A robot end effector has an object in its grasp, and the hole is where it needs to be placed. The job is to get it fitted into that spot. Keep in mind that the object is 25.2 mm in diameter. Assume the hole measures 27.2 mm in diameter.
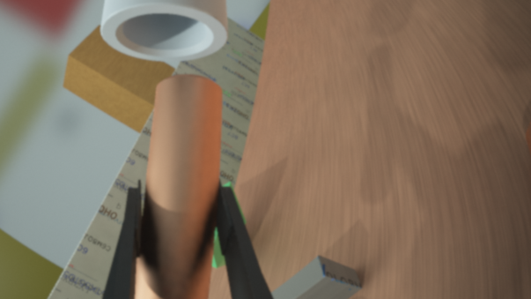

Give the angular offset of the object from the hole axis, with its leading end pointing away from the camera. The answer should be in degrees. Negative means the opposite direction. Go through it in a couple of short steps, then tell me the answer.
Leading end at (189,86)
50 mm back along its center line: (178,221)
If it were straight, that would be at (184,220)
The difference has a component of 3.1 px towards the camera
At about 0.46 px/mm, that's 3.1 / 0.46 = 6.7 mm
Its tail end leans asin(6.7 / 50) = 8° that way, so its leading end points away from the camera
Answer: +8
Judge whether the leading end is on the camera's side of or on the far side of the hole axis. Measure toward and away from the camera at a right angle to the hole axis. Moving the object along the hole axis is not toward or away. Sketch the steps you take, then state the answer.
Leading end at (189,86), hole at (164,38)
Gap along the axis ≈ 8.5 mm
Pushed straight in, it lands at (190,65)
Its miss has a component of 26.5 px away from the camera
Scale that way ≈ 1.11 px/mm
Offset = 26.5 / 1.11 = 23.9 mm
Answer: far side
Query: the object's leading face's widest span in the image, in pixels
55 px
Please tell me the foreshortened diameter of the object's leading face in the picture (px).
23 px
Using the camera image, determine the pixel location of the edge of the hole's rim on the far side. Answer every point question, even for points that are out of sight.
(165,54)
